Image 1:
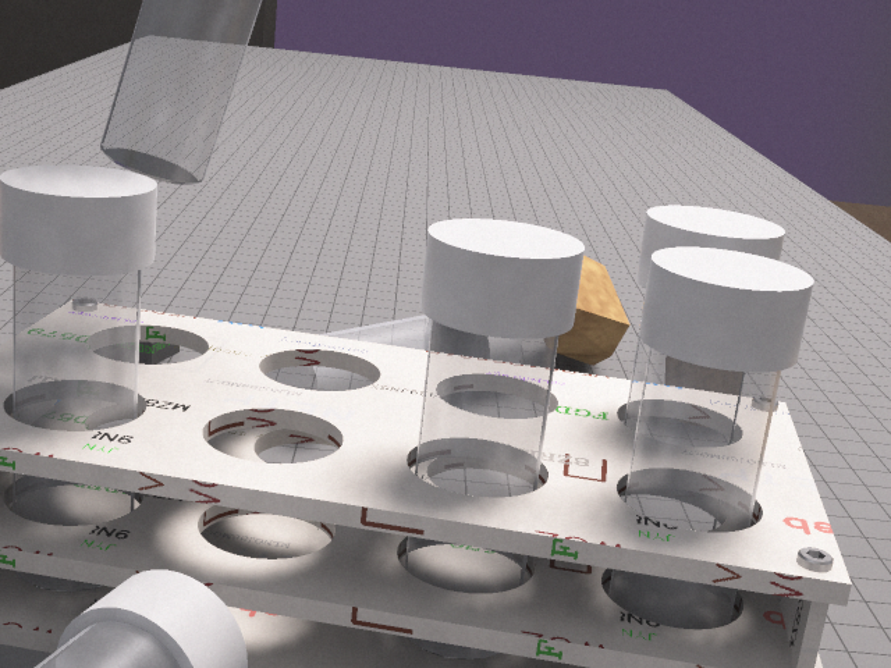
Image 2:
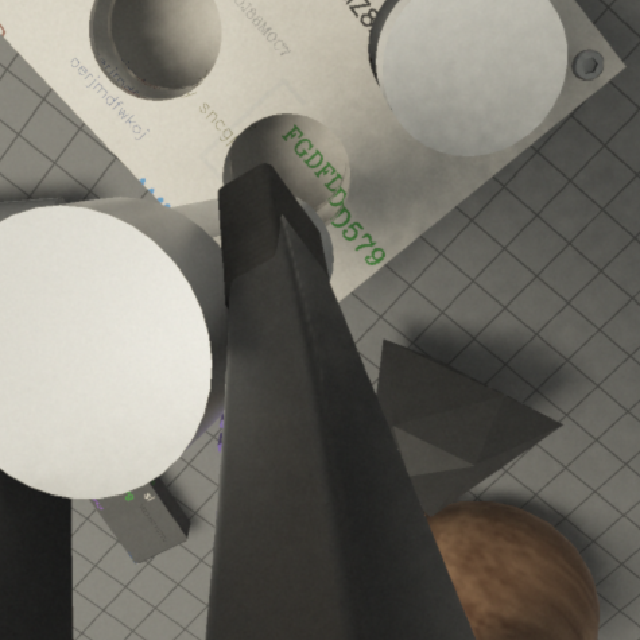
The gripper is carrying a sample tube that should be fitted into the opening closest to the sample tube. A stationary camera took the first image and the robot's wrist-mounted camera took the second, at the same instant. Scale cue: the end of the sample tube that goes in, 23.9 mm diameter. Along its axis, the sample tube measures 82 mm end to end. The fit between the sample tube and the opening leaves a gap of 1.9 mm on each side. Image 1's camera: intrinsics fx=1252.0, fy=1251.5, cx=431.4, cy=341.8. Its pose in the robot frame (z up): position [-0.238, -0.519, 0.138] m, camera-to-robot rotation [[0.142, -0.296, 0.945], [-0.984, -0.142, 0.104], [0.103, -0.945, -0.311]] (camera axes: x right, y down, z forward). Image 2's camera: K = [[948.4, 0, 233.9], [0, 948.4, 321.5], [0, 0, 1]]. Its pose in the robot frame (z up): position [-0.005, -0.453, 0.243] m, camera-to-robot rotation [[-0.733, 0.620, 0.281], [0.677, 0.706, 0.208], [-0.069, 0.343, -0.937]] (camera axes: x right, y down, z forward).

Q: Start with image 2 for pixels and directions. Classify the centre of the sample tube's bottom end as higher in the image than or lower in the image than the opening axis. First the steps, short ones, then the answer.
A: Leading end at (268, 257), opening at (286, 178)
Gap along the axis ≈ 40.1 mm
Pushed straight in, it lands at (274, 205)
Its miss has a component of 27.5 px down in the image
Scale that way ≈ 4.57 px/mm
Offset = 27.5 / 4.57 = 6.0 mm
Final answer: Lower

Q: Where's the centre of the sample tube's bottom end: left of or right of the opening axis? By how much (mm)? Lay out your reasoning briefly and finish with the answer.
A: Leading end at (268, 257), opening at (286, 178)
Gap along the axis ≈ 40.1 mm
Pushed straight in, it lands at (274, 205)
Its miss has a component of 11.0 px left
Scale that way ≈ 4.64 px/mm
Offset = 11.0 / 4.64 = 2.4 mm
Final answer: Left, 2.4 mm

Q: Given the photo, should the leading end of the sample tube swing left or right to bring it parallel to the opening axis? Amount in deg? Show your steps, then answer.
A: Leading end at (268, 257)
50 mm back along its center line: (176, 302)
If it were straight, that would be at (254, 366)
The difference has a component of 78.6 px left
At about 7.81 px/mm, that's 78.6 / 7.81 = 10.1 mm
Its back end leans asin(10.1 / 50) = 12° that way, so its leading end points right
Final answer: Left, 12°

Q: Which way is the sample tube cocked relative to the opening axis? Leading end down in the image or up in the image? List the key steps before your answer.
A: Leading end at (268, 257)
50 mm back along its center line: (176, 302)
If it were straight, that would be at (254, 366)
The difference has a component of 57.1 px up in the image
At about 7.32 px/mm, that's 57.1 / 7.32 = 7.8 mm
Its back end leans asin(7.8 / 50) = 9° that way, so its leading end points down in the image
Final answer: Down
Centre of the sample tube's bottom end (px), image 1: (151, 166)
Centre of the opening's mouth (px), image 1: (148, 343)
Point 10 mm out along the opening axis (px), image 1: (149, 302)
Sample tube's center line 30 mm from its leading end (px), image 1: (191, 38)
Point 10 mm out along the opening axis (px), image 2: (285, 188)
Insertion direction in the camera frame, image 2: [0.07, -0.34, 0.94]
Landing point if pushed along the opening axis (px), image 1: (145, 334)
